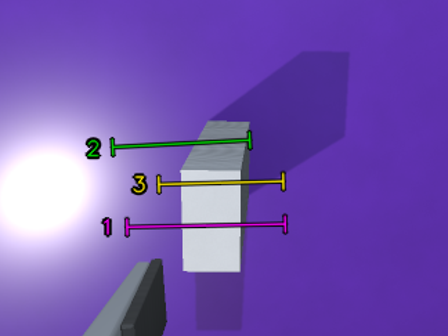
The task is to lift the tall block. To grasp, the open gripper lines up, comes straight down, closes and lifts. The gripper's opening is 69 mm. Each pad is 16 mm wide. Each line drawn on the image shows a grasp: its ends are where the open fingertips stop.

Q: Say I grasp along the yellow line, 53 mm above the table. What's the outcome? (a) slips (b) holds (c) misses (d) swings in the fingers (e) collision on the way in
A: b
